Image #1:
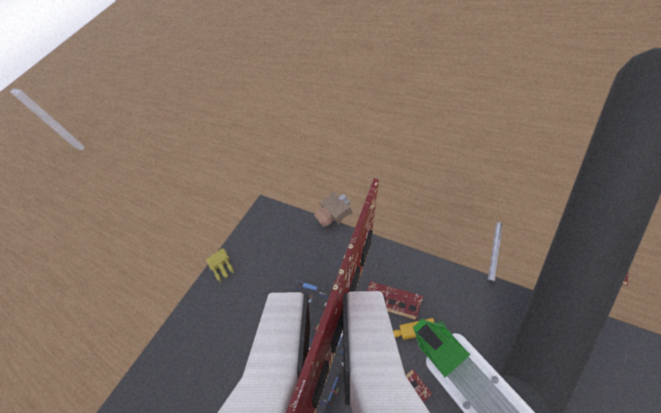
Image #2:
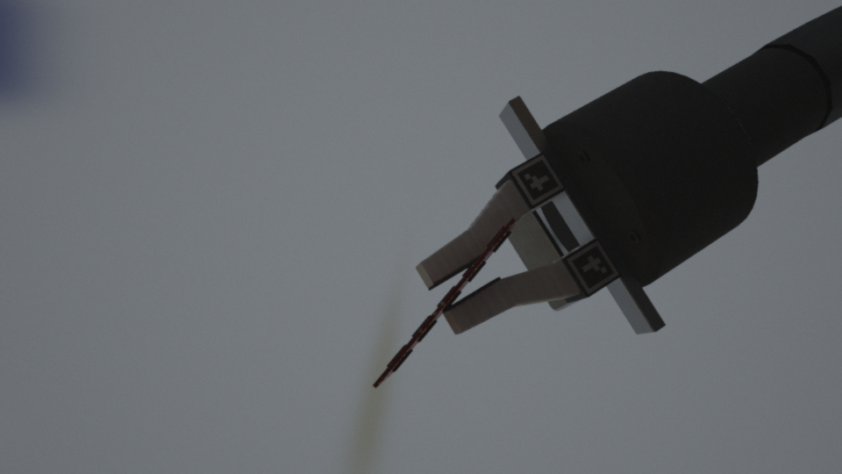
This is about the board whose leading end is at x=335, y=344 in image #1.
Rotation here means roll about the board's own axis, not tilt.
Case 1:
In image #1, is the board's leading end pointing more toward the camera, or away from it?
away
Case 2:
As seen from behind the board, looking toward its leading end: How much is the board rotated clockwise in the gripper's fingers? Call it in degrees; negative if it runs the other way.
19.0
